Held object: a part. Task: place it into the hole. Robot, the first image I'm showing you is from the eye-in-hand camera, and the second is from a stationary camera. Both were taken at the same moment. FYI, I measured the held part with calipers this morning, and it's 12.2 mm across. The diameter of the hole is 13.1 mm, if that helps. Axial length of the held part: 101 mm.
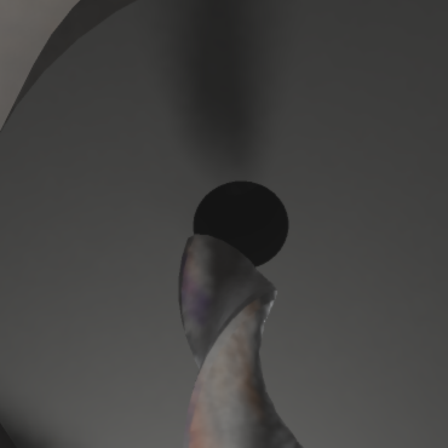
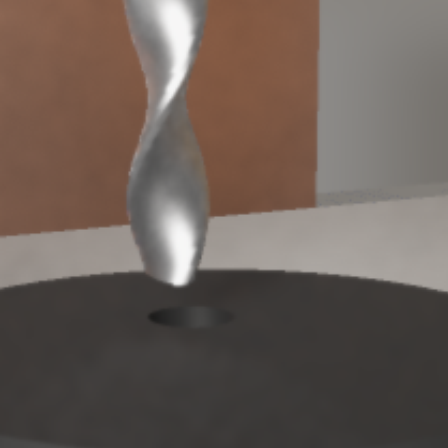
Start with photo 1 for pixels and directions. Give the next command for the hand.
Swing the part's back end 2° toward the viewer, pivoting on its leading end. Move the part 3 mm to the right and 2 mm toward the viewer. Then slide it straight in.
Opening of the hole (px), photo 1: [240, 225]
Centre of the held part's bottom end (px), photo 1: [224, 264]
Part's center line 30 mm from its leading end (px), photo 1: [241, 414]
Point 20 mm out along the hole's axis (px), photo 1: [252, 300]
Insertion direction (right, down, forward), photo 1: [0.01, -0.22, 0.98]
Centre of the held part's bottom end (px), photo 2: [169, 275]
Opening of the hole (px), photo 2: [191, 316]
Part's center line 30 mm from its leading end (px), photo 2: [166, 70]
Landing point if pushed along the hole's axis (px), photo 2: [169, 318]
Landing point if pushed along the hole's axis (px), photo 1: [221, 241]

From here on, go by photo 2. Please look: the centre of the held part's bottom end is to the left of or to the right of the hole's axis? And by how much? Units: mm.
Left, 3 mm

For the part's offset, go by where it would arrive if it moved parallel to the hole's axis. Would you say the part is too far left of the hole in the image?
Yes
